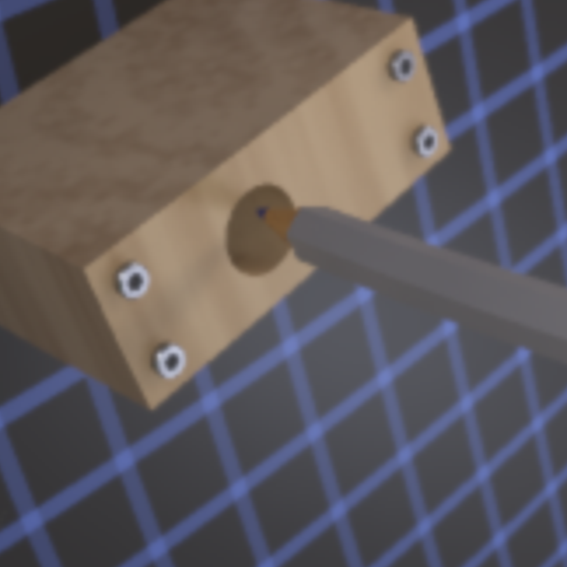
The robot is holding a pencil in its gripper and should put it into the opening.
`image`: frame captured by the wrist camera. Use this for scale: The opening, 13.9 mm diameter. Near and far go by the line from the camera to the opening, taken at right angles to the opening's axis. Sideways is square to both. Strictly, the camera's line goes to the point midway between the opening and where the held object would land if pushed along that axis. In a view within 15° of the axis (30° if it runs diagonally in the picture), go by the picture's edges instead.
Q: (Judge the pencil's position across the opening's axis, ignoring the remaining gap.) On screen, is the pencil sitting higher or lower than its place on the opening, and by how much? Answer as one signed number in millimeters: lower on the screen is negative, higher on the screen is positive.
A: +2.5 mm
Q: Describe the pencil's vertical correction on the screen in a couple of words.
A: Move it down
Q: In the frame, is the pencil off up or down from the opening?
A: up
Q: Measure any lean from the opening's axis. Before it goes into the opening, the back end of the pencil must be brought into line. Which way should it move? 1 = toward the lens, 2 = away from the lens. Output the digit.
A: 2
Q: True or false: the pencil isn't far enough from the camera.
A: True
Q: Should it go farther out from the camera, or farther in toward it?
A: Farther out from the camera, 1.9 mm.
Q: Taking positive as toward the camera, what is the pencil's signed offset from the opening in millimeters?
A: +1.9 mm
